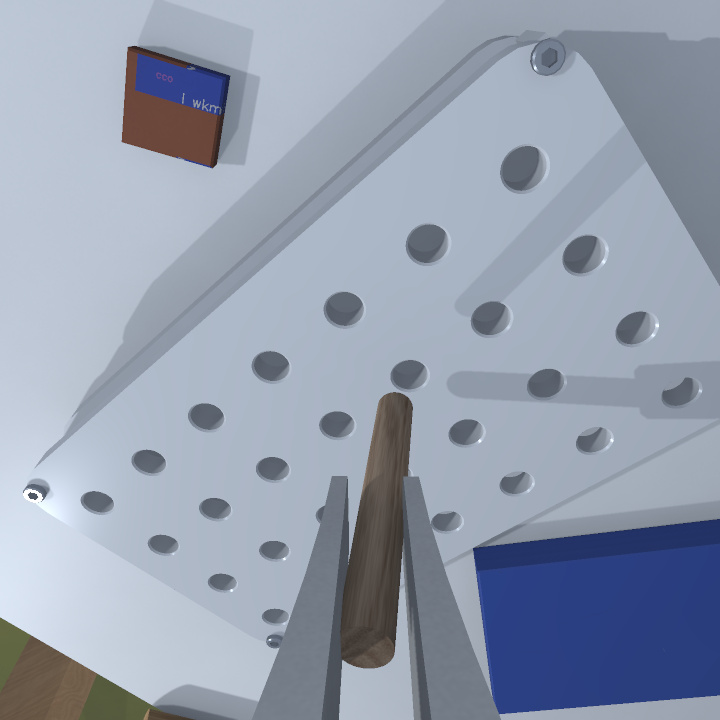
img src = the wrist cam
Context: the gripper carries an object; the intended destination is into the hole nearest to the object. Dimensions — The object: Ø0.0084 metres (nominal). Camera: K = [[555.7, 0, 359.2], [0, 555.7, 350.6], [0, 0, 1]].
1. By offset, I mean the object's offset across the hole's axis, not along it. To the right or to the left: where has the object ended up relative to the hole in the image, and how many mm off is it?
To the left, 4.4 mm
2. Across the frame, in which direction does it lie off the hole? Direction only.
left
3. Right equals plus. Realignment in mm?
4.4 mm
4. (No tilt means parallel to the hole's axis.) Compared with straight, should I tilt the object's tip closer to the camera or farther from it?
Closer to the camera.
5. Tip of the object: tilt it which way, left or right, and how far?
6° to the left
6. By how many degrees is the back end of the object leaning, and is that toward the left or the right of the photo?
6°, toward the left.
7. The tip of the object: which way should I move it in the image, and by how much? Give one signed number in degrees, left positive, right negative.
6°
